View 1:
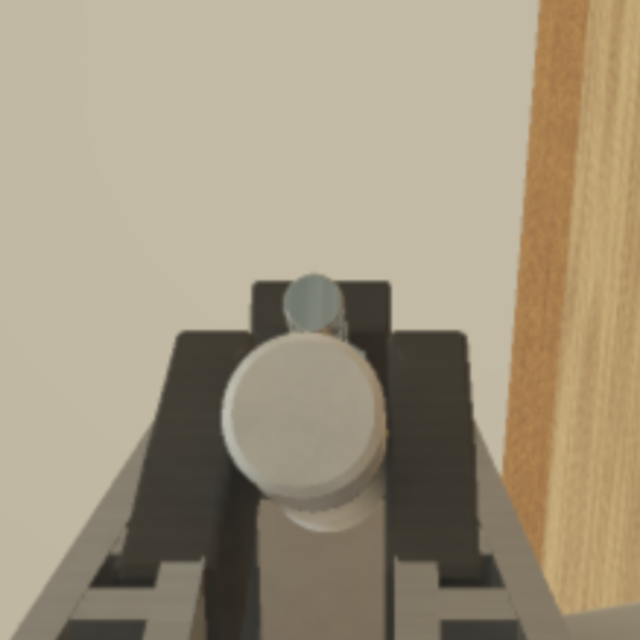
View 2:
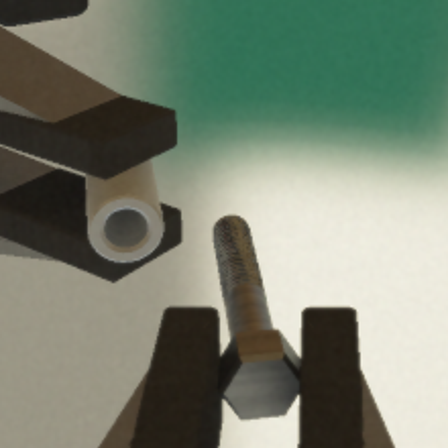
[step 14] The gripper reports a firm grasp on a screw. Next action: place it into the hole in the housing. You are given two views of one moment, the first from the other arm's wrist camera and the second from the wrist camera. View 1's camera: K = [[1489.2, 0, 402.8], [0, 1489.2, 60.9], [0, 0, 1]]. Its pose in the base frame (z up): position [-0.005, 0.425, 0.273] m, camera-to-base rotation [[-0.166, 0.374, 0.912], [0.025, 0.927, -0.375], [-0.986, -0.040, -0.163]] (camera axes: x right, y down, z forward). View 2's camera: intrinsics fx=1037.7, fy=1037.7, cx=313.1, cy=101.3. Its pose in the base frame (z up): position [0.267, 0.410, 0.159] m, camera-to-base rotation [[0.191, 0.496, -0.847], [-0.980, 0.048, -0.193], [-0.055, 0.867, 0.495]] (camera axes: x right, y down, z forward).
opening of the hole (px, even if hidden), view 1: (329, 468)
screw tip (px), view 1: (313, 301)
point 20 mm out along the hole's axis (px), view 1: (337, 487)
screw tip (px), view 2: (230, 230)
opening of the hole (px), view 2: (126, 230)
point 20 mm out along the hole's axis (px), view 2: (133, 298)
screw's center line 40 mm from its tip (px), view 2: (263, 389)
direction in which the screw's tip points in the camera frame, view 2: [-0.17, -0.36, 0.92]
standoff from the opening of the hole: 0.0003 m
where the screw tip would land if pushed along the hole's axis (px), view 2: (230, 230)
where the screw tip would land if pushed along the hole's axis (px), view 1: (313, 301)

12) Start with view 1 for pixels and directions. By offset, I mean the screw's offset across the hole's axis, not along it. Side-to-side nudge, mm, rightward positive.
1.8 mm

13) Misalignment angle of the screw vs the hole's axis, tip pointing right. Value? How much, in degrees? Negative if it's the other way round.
+1

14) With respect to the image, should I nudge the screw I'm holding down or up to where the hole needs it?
down

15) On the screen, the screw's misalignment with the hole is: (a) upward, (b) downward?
(a) upward
